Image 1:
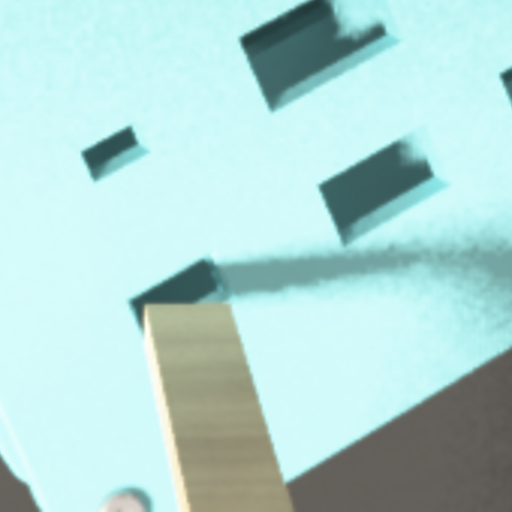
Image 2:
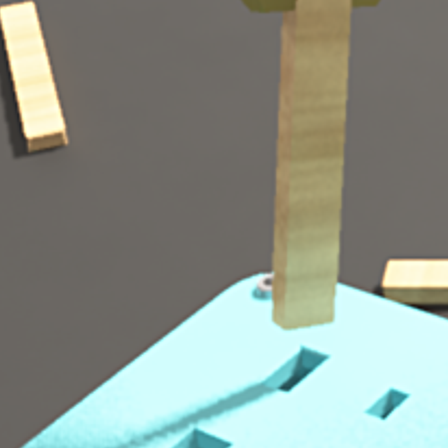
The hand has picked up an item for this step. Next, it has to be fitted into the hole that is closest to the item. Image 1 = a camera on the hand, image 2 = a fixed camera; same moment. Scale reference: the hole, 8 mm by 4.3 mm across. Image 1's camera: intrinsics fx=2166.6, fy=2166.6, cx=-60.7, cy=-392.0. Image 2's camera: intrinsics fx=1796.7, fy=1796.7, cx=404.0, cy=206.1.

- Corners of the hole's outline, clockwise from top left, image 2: [259, 380], [300, 346], [327, 356], [287, 391]
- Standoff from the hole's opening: 6 mm
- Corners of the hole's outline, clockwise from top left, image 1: [131, 301], [212, 255], [232, 299], [151, 346]
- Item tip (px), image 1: [187, 321]
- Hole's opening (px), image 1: [182, 300]
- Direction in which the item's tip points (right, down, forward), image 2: [-0.06, 0.95, 0.30]
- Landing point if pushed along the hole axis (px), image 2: [308, 364]
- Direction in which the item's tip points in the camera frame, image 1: [-0.01, -0.14, 0.99]
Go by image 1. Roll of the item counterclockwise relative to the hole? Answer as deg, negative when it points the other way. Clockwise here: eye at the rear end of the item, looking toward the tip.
-23
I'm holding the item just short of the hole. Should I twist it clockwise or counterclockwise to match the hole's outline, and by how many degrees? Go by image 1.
Counterclockwise, 23 degrees.
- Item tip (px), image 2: [302, 324]
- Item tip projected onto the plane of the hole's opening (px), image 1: [161, 298]
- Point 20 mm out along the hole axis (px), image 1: [276, 383]
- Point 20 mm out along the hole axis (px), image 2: [274, 229]
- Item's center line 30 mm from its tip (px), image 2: [313, 81]
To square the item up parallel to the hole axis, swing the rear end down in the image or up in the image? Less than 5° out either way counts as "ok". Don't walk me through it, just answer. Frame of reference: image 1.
Up
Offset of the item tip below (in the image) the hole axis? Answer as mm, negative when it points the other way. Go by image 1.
0
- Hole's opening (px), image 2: [293, 368]
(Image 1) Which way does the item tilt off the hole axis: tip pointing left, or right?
Right
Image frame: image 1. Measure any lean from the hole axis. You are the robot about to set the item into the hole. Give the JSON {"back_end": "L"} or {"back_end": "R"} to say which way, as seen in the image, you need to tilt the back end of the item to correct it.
{"back_end": "R"}
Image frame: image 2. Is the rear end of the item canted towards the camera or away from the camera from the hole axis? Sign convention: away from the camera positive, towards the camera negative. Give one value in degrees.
13
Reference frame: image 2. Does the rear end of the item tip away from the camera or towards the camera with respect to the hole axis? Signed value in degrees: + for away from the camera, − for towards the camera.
13
